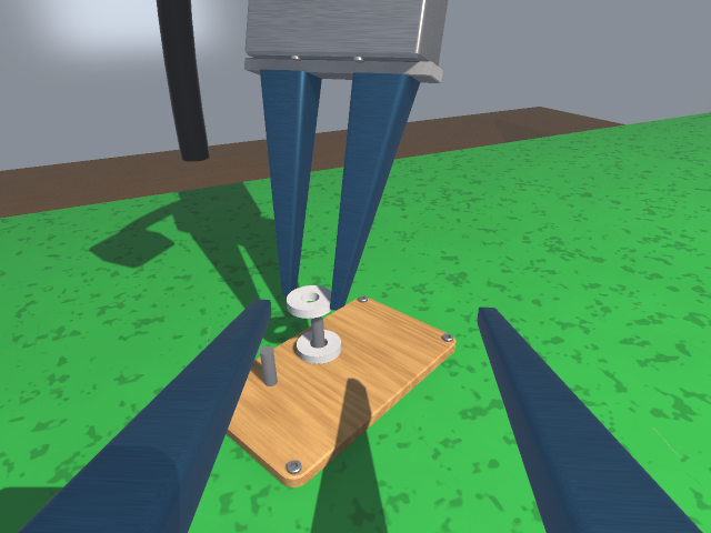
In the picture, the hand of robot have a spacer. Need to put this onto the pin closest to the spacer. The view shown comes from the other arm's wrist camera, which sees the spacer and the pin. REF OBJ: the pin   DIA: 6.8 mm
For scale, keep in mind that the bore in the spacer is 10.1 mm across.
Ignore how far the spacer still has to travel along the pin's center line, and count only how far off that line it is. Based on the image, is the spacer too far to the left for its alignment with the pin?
Yes
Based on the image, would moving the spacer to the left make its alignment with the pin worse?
Yes
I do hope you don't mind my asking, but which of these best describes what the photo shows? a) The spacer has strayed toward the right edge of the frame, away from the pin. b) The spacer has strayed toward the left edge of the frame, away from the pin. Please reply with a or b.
b
